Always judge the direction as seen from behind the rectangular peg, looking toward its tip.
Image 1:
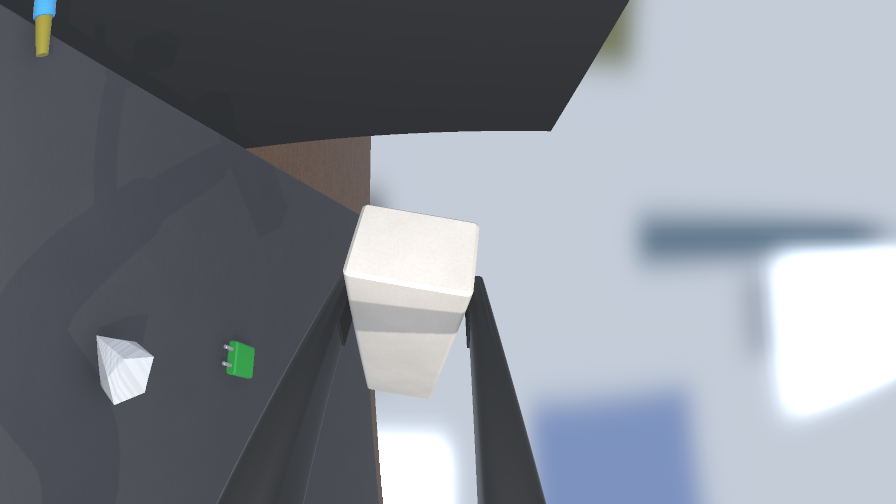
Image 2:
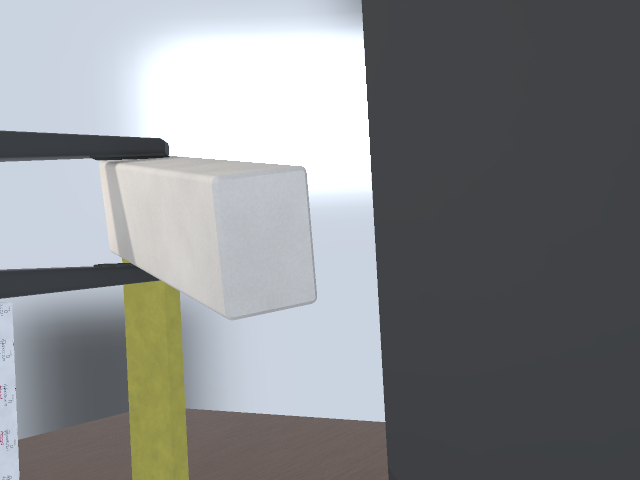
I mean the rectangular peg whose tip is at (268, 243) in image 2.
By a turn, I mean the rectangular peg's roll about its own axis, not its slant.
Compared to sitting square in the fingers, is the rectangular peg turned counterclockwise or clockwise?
Clockwise
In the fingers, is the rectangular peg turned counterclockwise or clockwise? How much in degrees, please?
7 degrees clockwise
